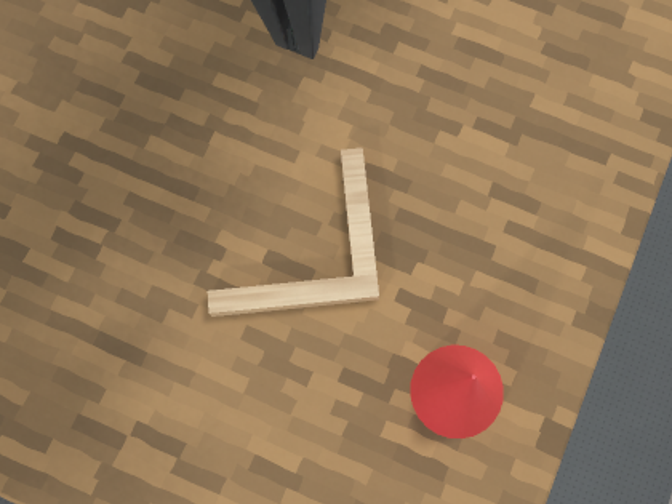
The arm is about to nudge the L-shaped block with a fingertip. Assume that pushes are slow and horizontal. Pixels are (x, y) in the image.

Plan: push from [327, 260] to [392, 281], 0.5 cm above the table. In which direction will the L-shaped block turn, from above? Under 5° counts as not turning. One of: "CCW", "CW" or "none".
none
